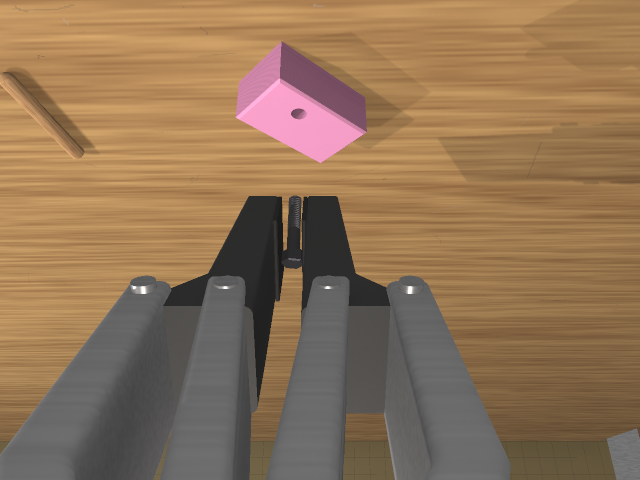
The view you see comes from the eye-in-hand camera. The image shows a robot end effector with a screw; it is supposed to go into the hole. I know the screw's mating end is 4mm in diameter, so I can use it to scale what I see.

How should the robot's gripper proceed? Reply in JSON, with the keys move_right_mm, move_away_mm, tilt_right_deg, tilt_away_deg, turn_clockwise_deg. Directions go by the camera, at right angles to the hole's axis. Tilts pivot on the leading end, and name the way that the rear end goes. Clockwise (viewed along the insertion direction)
{"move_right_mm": 0.5, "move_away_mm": 0.0, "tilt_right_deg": 0, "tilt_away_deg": 0, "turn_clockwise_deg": 0}
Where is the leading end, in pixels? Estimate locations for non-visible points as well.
(295, 198)
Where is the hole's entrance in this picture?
(298, 113)
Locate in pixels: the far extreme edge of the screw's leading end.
(295, 202)
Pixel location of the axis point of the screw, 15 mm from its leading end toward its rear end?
(293, 241)
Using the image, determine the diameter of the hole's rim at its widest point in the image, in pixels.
16
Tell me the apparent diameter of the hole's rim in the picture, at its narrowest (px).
11
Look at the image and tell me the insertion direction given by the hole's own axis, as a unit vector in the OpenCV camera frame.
[0.00, -0.88, 0.48]
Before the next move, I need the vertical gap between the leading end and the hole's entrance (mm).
34.0
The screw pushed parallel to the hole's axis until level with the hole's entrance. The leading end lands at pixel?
(297, 113)
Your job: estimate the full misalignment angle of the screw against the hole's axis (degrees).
0
